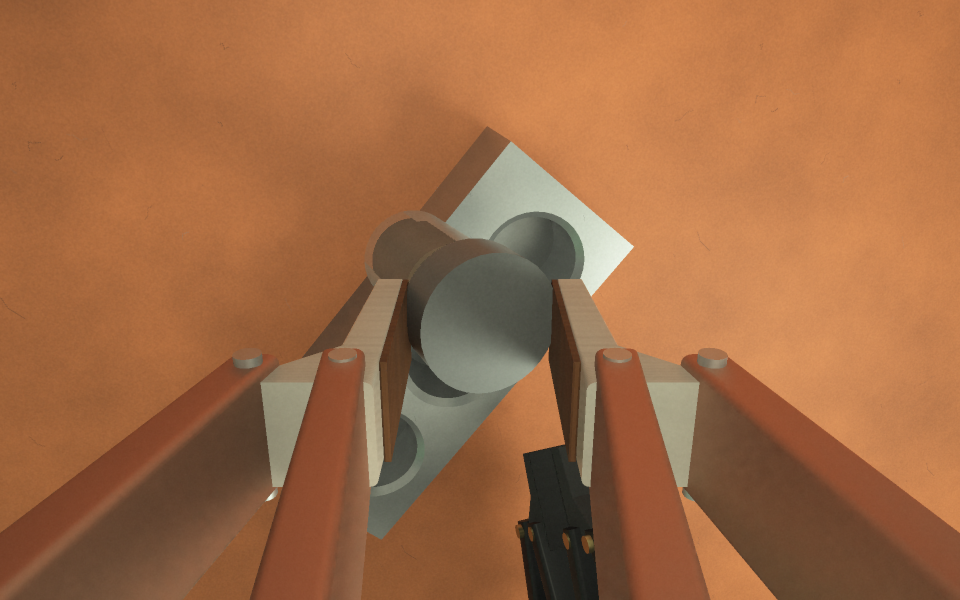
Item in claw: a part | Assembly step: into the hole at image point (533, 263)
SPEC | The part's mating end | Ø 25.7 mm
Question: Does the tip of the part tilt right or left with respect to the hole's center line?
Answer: Left
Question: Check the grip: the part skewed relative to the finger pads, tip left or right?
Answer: Left
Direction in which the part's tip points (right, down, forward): [-0.38, -0.31, 0.87]
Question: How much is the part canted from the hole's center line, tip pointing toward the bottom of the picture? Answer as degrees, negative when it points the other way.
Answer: +0.9
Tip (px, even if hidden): (409, 256)
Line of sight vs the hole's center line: 23.0 deg
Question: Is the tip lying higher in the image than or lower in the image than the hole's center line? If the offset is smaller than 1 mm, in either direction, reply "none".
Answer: Higher
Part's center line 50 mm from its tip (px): (480, 315)
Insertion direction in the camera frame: [-0.19, -0.34, 0.92]
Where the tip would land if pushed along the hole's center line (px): (408, 253)
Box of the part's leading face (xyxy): [368, 214, 449, 296]
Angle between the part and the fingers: 22.5 deg
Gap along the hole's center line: 2 mm
